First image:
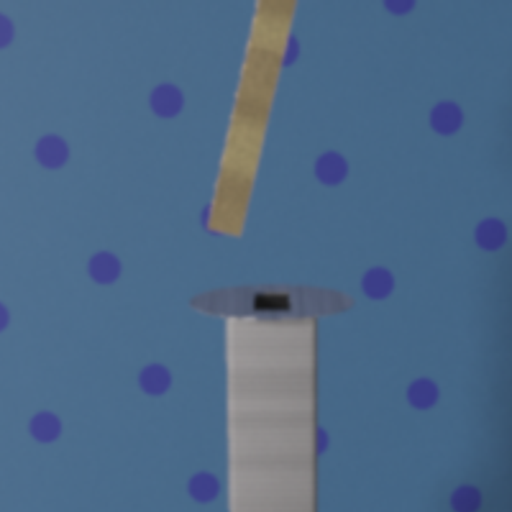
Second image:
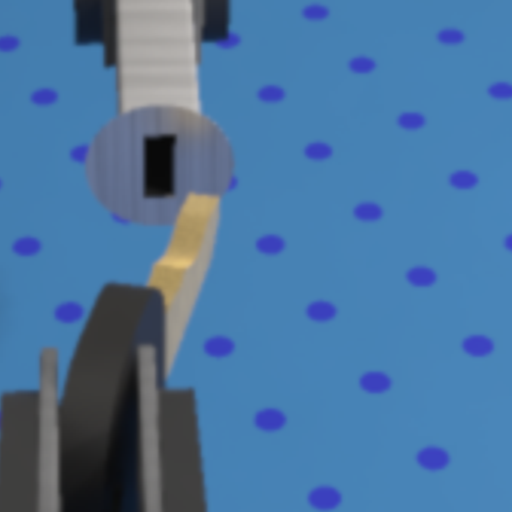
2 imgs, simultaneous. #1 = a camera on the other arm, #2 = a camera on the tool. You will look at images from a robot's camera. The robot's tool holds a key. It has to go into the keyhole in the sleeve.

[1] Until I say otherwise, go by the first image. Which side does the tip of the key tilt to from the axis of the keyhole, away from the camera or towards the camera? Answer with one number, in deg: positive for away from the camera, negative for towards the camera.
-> +7

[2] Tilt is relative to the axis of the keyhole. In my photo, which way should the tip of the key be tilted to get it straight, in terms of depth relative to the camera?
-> Toward the camera

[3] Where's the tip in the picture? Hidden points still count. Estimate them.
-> (224, 229)

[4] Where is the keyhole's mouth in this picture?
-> (271, 302)

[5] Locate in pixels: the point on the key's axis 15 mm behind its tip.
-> (272, 19)

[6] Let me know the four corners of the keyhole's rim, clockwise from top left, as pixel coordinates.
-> (254, 293), (289, 292), (290, 311), (253, 311)

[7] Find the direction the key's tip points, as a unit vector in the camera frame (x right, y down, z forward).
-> [-0.23, 0.86, 0.46]

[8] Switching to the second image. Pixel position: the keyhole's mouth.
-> (159, 166)

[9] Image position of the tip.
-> (204, 205)

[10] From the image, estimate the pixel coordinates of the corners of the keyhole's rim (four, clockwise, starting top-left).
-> (143, 134), (176, 134), (175, 197), (143, 197)

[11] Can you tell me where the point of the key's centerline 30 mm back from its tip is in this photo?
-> (120, 421)

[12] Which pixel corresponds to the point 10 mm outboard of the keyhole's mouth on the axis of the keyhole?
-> (163, 242)

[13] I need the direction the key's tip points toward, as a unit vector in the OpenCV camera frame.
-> [0.24, -0.55, 0.80]

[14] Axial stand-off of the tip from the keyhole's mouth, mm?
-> 5.3 mm

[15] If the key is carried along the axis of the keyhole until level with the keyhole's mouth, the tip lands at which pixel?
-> (201, 166)

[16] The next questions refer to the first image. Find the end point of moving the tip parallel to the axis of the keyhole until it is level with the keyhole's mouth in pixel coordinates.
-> (225, 302)
